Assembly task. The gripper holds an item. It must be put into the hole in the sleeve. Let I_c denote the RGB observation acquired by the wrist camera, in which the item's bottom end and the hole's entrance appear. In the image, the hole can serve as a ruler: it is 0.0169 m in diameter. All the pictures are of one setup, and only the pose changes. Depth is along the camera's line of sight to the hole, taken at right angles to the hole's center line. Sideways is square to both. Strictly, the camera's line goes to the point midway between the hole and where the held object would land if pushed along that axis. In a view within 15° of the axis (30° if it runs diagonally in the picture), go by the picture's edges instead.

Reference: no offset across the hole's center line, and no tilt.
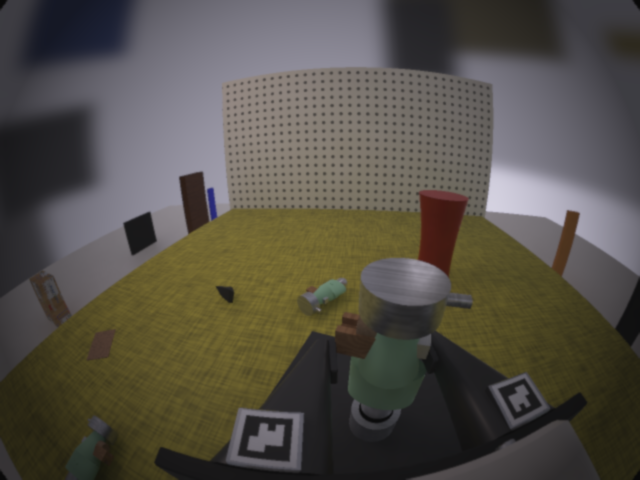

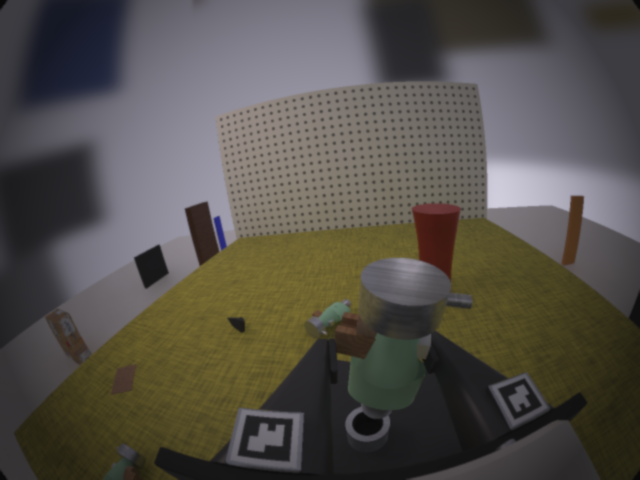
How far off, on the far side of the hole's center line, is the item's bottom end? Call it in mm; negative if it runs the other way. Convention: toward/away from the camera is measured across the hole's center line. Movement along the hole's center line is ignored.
-2.1

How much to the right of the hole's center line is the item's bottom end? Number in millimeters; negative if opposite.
4.5

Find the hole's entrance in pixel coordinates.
(367, 422)

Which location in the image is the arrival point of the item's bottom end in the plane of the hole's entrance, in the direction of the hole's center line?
(375, 425)

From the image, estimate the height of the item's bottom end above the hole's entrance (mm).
19.8 mm

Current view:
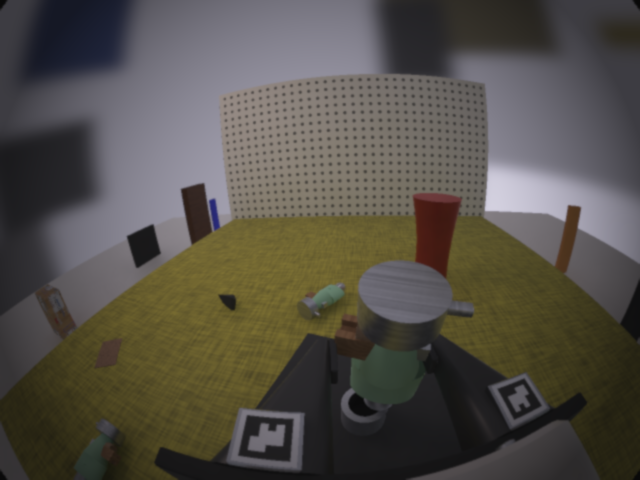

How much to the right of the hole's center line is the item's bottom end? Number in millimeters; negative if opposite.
6.9

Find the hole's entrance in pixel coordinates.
(365, 402)

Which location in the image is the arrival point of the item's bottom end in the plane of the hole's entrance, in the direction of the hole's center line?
(378, 402)

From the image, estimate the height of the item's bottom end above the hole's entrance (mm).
3.3 mm

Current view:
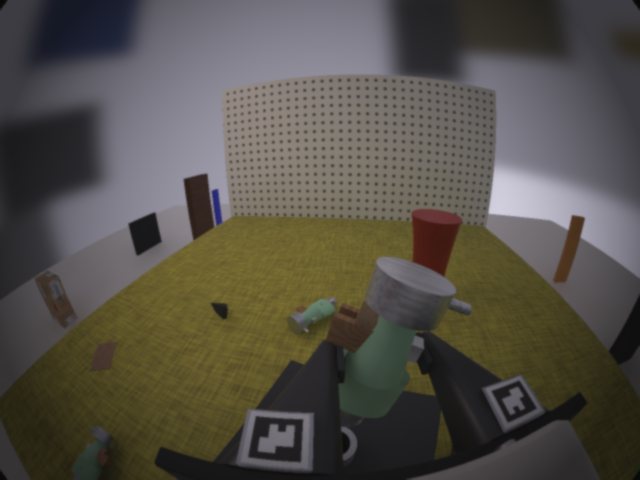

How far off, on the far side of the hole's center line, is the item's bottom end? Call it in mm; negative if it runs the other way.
3.0

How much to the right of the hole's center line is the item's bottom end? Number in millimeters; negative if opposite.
3.7

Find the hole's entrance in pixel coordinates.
(334, 443)

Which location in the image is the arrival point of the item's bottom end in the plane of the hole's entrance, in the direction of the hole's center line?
(341, 439)

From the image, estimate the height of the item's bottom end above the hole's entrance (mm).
31.0 mm

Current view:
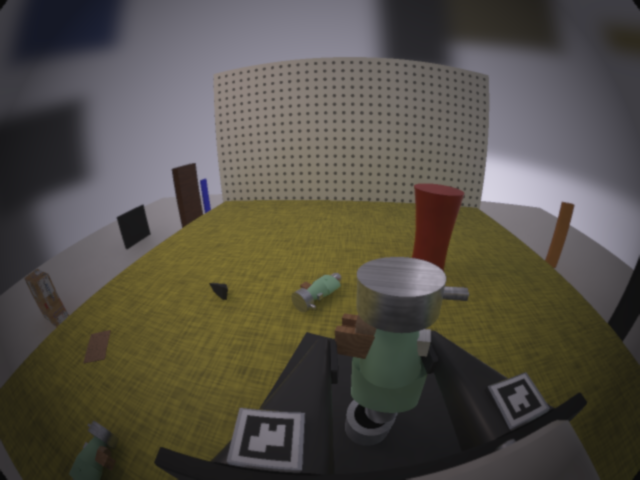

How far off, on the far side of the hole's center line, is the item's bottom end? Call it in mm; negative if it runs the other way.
0.0

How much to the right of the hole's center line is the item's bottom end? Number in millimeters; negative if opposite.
4.5

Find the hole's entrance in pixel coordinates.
(371, 414)

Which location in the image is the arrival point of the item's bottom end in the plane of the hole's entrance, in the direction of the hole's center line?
(379, 416)

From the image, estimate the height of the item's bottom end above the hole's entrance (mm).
4.1 mm

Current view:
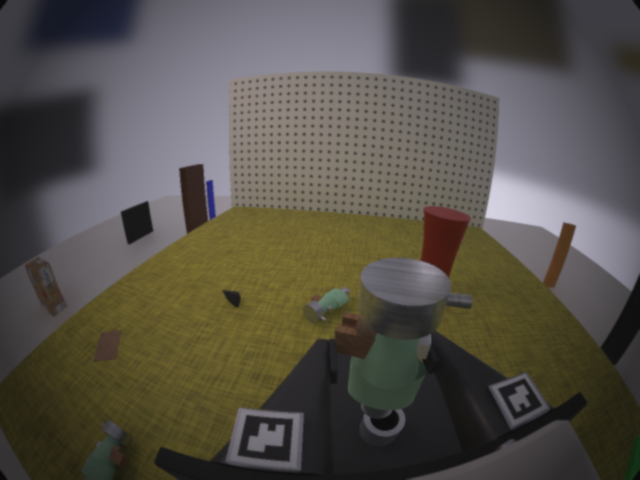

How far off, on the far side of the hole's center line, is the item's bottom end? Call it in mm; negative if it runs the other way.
-9.4

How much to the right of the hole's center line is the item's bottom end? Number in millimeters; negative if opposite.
-6.7

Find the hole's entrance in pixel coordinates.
(384, 418)

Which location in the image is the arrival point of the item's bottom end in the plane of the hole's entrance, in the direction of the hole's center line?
(368, 426)

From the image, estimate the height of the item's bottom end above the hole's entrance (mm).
23.7 mm

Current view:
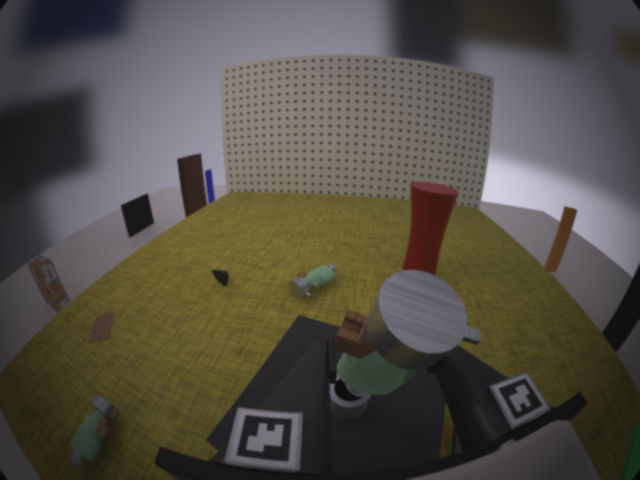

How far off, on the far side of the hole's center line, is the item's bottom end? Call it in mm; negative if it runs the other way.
-0.7

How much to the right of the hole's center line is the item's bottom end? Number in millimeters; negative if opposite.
4.4

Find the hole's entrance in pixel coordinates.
(350, 388)

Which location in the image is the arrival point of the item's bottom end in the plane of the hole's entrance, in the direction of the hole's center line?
(357, 390)

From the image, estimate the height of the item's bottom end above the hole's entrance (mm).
7.6 mm

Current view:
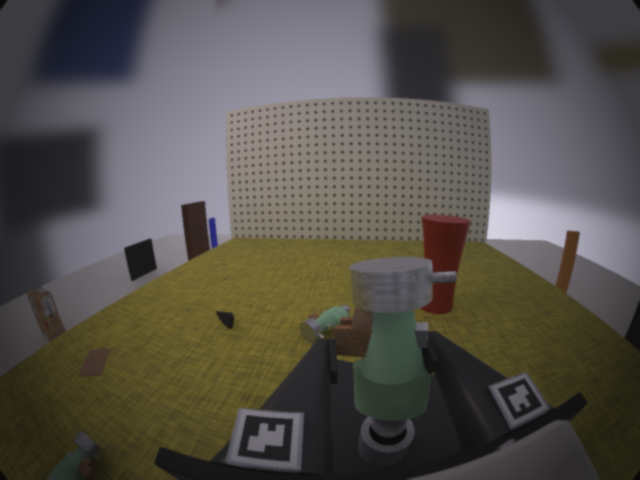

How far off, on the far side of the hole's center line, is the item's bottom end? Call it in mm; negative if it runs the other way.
0.4

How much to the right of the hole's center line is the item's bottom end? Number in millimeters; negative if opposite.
0.1

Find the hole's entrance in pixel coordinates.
(388, 430)

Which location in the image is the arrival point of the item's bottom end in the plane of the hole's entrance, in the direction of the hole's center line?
(388, 429)

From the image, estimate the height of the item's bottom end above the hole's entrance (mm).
1.4 mm
